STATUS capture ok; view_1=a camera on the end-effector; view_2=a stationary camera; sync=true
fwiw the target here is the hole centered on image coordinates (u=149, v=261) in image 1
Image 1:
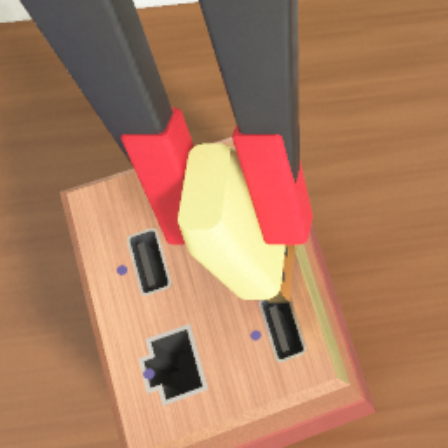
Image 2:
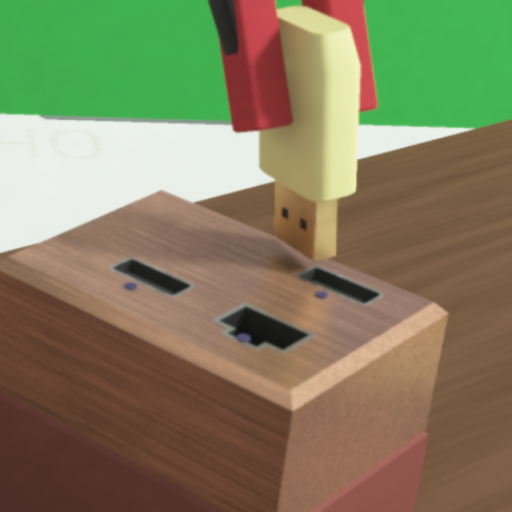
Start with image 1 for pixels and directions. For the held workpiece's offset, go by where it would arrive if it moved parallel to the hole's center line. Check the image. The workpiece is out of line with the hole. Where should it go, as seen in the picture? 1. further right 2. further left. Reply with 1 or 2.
2

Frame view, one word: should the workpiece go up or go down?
up

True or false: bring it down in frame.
False

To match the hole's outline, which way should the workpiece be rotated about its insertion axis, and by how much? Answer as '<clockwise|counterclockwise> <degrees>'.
counterclockwise 21

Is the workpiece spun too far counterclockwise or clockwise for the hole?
Clockwise

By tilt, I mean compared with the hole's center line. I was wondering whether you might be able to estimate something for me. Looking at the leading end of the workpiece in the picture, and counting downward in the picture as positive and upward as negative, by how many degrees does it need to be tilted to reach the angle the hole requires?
-4°

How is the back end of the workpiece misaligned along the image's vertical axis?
Tilted up

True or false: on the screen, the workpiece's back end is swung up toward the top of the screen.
True

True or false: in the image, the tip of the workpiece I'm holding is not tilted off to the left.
True

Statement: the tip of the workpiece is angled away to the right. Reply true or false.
true
